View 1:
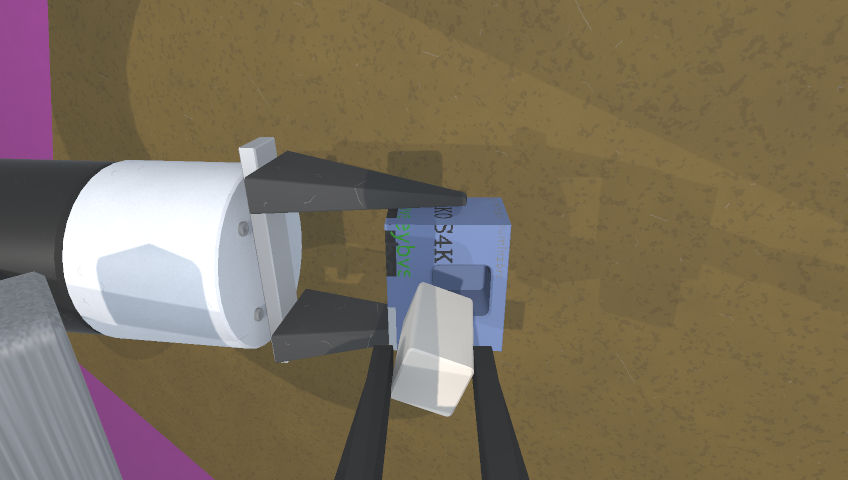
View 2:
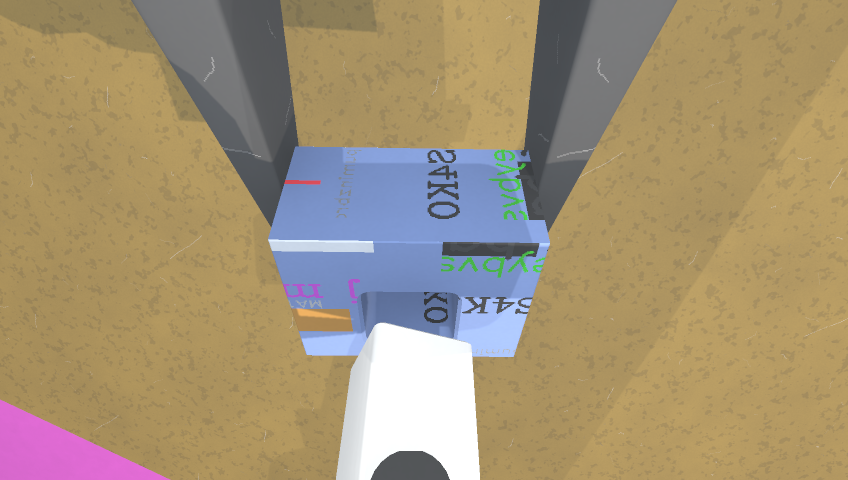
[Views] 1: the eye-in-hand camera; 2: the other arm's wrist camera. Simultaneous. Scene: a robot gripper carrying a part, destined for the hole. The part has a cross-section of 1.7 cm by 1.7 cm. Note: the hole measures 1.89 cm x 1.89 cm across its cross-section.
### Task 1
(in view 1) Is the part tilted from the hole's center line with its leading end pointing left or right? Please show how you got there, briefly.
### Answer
Leading end at x=437, y=311
30 mm back along its center line: x=430, y=378
If it were straight, that would be at x=438, y=377
The difference has a component of 7.2 px left
At about 4.03 px/mm, that's 7.2 / 4.03 = 1.8 mm
Its rear end leans asin(1.8 / 30) = 3° that way, so its leading end points right
Answer: Right

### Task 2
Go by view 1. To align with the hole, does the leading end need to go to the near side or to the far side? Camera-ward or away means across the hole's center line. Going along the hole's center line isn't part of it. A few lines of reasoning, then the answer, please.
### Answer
View 1: leading end at x=437, y=311, hole at x=461, y=292
View 2: leading end at x=409, y=356, hole at x=409, y=321
Let g be the gap along the axis, d the offset away from view 1's camera, and s the offset to the right in view 1
s ≈ -7.8 mm
In view 1 it looks 5.2 mm out along the axis: 0.51 g + 0.86 d + 0.04 s = 5.2
In view 2 it looks 6.0 mm out along the axis: 0.84 g + 0.04 d + 0.53 s = 6.0
Solving: g = 12.1 mm, d = -0.8 mm
Answer: Far side

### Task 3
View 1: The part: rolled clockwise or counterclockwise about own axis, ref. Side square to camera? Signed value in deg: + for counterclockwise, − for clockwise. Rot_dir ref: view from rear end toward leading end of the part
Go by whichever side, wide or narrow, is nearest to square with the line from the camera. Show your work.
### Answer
Across its leading end, its midline runs from x=412, y=303 to x=461, y=320
Square to the camera, that would run from x=411, y=309 to x=463, y=314
So it's rolled about 16° clockwise
Answer: -16

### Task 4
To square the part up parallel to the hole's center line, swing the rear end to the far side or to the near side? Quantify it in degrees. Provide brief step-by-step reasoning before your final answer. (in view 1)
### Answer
Leading end at x=437, y=311
30 mm back along its center line: x=430, y=378
If it were straight, that would be at x=438, y=377
The difference has a component of 1.1 px to the far side
At about 3.22 px/mm, that's 1.1 / 3.22 = 0.3 mm
Its rear end leans asin(0.3 / 30) = 1° that way, so its leading end points to the near side
Answer: 1° to the near side

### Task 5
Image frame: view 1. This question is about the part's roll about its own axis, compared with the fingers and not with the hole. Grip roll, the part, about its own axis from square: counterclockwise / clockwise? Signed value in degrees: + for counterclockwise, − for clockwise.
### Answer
-20

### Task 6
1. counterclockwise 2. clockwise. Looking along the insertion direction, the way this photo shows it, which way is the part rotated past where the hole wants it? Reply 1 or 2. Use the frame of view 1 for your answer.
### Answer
2

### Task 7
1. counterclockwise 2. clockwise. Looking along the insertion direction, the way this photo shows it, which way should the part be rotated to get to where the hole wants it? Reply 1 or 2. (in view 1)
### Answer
1
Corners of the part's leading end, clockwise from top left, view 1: x=421, y=282, x=471, y=299, x=452, y=340, x=404, y=323
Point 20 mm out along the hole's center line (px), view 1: x=464, y=327
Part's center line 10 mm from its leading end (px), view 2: x=406, y=411
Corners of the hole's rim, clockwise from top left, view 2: x=359, y=293, x=459, y=294, x=453, y=345, x=366, y=344
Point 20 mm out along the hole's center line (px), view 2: x=407, y=418
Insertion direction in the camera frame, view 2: [0.00, -0.74, 0.67]
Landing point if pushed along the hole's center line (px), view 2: x=410, y=299
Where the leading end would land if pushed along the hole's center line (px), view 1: x=437, y=291
